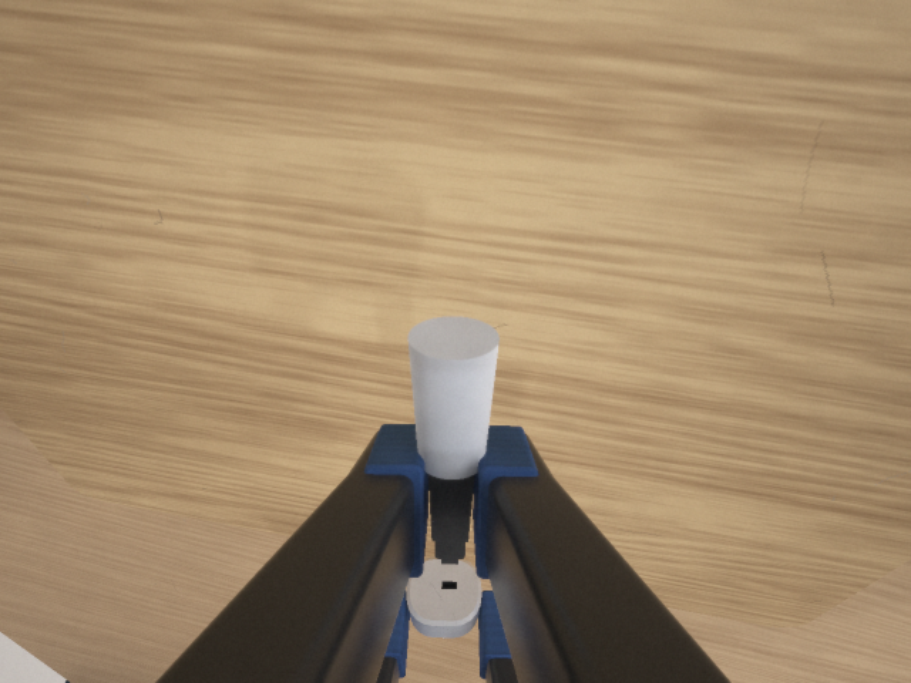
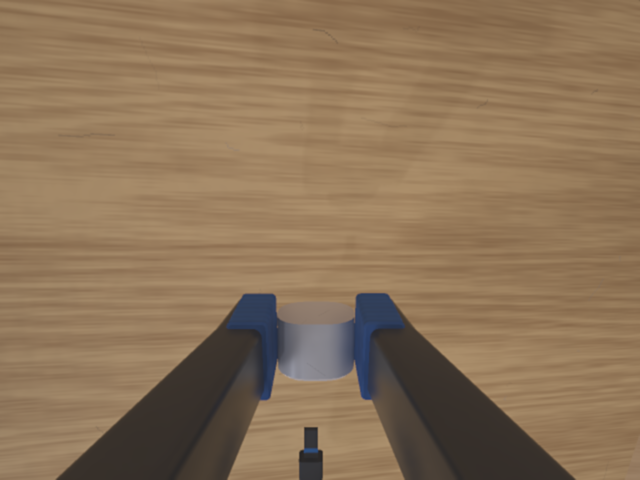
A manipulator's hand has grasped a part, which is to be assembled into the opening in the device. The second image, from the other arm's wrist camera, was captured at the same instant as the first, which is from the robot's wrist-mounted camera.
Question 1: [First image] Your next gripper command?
It's lined up and straight, so slide it straight in.
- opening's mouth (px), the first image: (449, 585)
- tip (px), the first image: (449, 561)
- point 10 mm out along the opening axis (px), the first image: (449, 574)
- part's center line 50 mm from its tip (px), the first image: (451, 466)
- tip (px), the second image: (310, 428)
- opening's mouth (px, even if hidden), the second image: (310, 363)
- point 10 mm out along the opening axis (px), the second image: (310, 395)
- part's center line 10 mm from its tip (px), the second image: (311, 458)
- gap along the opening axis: 0.0208 m
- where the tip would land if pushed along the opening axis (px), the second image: (310, 363)
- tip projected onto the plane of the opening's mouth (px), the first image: (449, 585)
